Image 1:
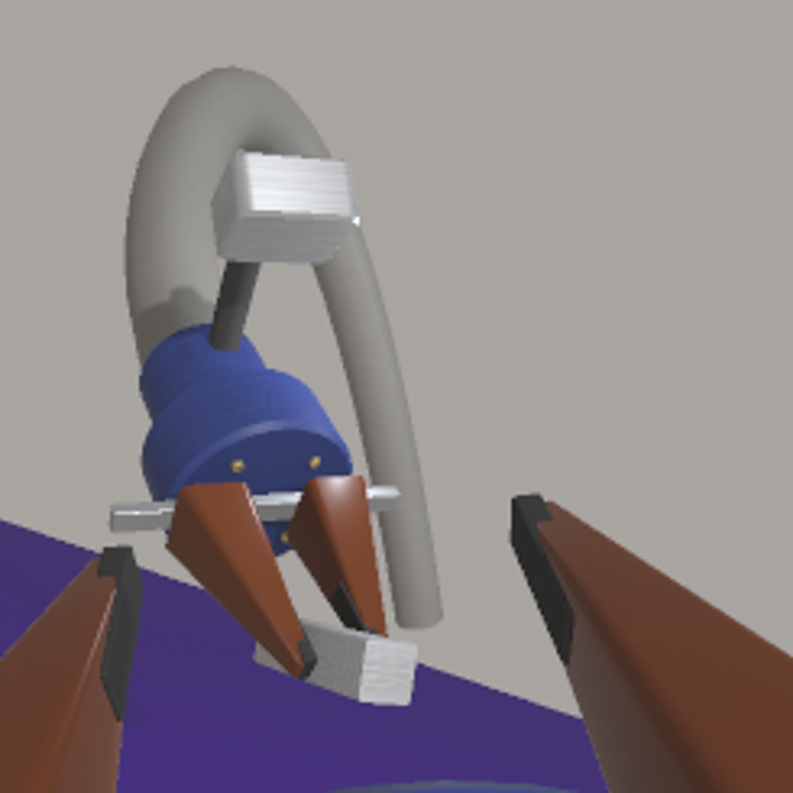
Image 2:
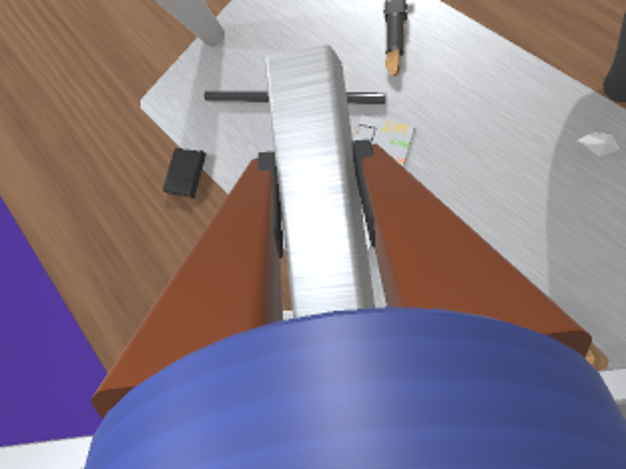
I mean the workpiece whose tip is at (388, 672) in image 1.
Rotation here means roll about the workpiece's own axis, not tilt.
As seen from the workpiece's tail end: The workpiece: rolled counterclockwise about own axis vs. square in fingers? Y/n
yes
